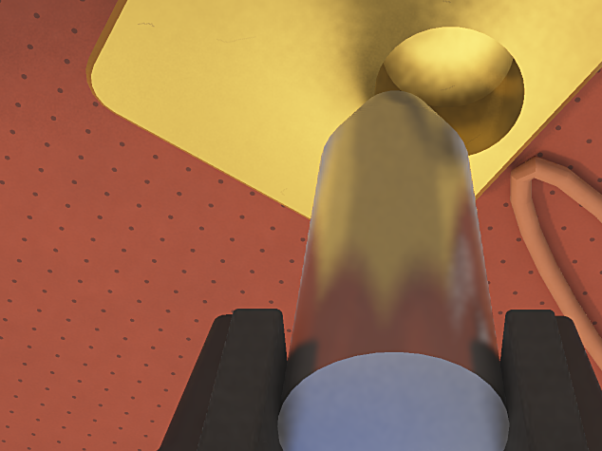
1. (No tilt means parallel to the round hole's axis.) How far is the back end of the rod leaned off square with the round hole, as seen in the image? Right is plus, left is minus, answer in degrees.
2°
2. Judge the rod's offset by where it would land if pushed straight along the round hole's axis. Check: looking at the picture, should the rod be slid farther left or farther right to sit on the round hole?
Farther right
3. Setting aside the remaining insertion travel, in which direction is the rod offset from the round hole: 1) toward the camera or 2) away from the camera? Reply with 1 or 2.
2
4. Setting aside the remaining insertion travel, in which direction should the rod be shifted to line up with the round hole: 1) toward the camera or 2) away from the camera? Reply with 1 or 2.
1
